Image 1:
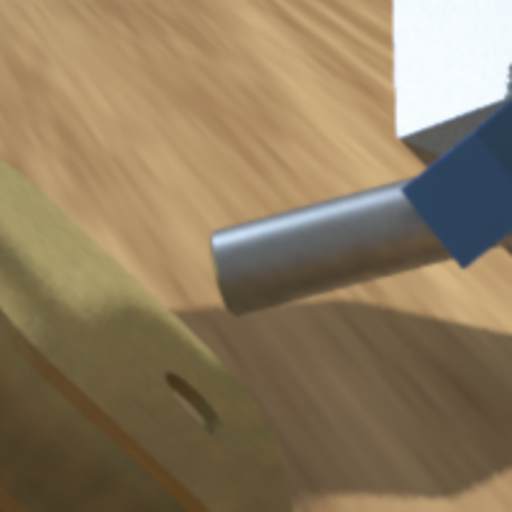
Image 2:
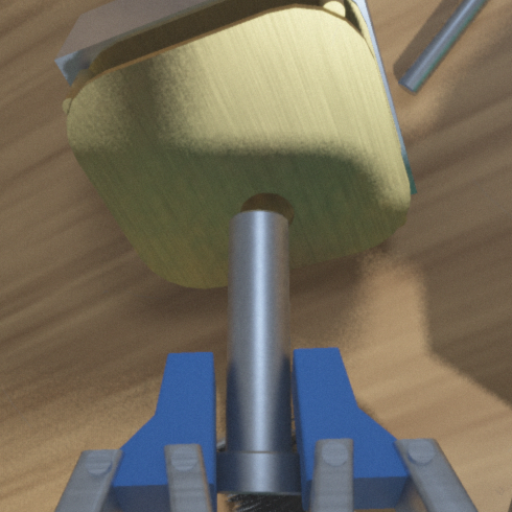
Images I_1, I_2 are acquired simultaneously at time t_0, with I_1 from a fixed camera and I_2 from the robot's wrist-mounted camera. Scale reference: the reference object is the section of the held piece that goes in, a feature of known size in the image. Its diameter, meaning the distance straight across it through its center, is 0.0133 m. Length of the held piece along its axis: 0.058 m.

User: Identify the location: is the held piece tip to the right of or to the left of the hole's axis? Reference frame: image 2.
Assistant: left

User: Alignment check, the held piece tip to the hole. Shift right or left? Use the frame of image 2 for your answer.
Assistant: right

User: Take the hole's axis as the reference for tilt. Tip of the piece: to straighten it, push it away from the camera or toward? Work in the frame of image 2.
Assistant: Away

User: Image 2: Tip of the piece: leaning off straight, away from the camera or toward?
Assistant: Toward

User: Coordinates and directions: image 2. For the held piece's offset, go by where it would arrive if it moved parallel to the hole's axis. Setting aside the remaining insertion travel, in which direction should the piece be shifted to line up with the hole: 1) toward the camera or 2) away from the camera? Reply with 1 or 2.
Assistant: 2

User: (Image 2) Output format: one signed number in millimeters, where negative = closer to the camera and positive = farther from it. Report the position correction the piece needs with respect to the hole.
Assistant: 11.4
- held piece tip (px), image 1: (221, 274)
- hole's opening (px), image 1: (197, 406)
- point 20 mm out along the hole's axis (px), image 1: (290, 314)
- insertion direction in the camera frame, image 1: [-0.71, 0.71, 0.04]
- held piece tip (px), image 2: (258, 220)
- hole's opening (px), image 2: (267, 214)
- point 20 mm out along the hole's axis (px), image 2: (265, 268)
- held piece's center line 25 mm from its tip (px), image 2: (258, 329)
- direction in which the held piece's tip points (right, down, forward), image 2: [0.01, -0.94, 0.33]
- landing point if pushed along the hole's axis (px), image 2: (260, 177)
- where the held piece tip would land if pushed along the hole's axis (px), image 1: (144, 350)
